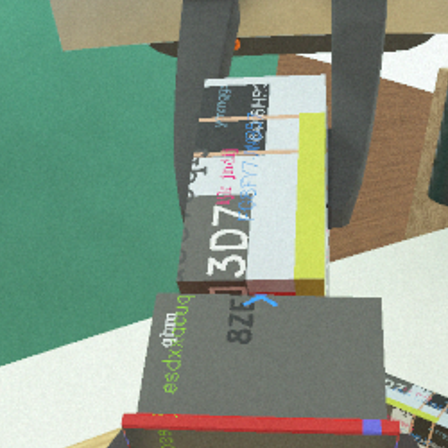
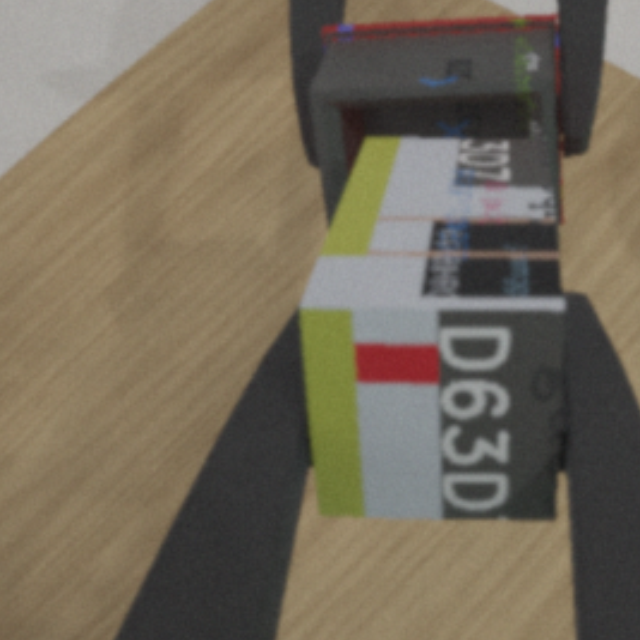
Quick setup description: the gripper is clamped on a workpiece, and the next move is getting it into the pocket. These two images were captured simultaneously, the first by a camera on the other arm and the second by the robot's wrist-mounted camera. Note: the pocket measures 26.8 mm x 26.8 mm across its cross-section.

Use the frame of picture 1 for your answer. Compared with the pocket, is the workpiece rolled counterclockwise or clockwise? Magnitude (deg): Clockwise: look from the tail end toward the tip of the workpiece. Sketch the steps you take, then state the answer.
Across its tip, its midline runs from [189, 320] to [326, 318]
Matched to the pocket, that would run from [188, 318] to [326, 320]
So it's rolled about 4° clockwise
Final answer: clockwise, 4 degrees
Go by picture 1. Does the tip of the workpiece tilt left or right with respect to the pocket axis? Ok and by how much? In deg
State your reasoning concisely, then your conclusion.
Tip at [257, 319]
30 mm back along its center line: [265, 189]
If it were straight, that would be at [266, 201]
The difference has a component of 2.1 px left
At about 5.07 px/mm, that's 2.1 / 5.07 = 0.4 mm
Its tail end leans asin(0.4 / 30) = 1° that way, so its tip points right
Final answer: right, 1 degree
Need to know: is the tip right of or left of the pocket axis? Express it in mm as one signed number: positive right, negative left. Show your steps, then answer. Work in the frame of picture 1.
Tip at [257, 319], pocket at [271, 361]
Gap along the axis ≈ 8.8 mm
Pushed straight in, it lands at [254, 360]
Its miss has a component of 17.0 px left
Scale that way ≈ 5.96 px/mm
Offset = 17.0 / 5.96 = 2.9 mm
Final answer: -2.9
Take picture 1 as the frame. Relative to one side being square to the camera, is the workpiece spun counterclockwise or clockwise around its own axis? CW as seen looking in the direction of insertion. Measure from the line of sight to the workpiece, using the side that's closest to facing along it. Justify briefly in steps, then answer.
Across its tip, its midline runs from [189, 320] to [326, 318]
Square to the camera, that would run from [188, 315] to [326, 323]
So it's rolled about 8° clockwise
Final answer: clockwise
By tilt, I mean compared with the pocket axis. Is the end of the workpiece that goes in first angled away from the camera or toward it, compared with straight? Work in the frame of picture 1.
away
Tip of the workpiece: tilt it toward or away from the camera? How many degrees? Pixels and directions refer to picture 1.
Toward, 7°
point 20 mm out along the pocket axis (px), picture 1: [276, 272]
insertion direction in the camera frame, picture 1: [-0.01, 0.80, -0.60]
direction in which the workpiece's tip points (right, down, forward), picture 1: [-0.01, 0.86, -0.51]
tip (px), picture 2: [456, 222]
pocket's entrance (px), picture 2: [439, 194]
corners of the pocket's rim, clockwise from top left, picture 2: [337, 114], [528, 104], [535, 269], [358, 276]
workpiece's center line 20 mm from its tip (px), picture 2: [449, 285]
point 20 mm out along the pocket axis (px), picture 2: [430, 266]
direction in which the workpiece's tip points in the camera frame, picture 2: [0.00, -0.34, 0.94]
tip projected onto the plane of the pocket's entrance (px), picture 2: [459, 192]
